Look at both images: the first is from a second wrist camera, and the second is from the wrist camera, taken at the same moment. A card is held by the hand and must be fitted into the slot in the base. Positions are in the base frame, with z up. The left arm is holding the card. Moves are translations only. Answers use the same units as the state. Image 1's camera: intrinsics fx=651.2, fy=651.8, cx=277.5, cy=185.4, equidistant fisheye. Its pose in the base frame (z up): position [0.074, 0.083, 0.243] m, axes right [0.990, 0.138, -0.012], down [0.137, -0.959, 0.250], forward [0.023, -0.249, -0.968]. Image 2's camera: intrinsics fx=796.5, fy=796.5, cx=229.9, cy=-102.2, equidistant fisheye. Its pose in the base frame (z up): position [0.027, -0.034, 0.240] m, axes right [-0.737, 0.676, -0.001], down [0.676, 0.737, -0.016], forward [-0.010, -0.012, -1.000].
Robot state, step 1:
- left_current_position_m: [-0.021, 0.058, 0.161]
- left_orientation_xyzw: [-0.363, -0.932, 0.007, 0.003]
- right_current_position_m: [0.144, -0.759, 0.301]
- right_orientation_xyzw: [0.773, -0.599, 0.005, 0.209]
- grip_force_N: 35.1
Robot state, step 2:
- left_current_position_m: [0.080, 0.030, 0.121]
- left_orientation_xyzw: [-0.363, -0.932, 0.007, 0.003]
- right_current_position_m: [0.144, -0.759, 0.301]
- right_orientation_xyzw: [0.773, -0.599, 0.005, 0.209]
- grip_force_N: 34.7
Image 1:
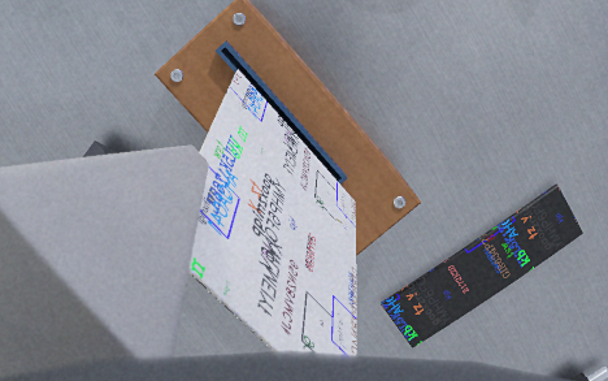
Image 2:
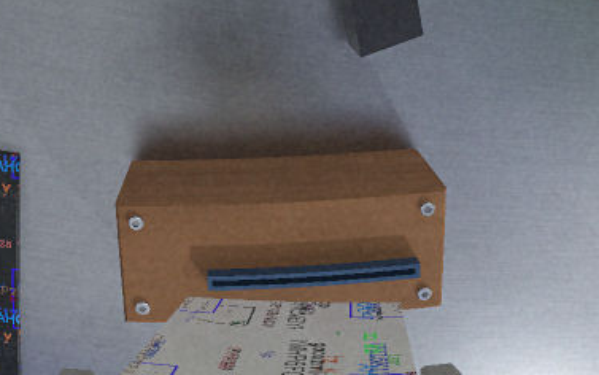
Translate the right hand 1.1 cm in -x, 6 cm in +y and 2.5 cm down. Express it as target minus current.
[-0.011, 0.060, -0.025]
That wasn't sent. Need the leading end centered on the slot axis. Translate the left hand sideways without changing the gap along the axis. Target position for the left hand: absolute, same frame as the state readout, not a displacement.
[0.075, 0.034, 0.121]
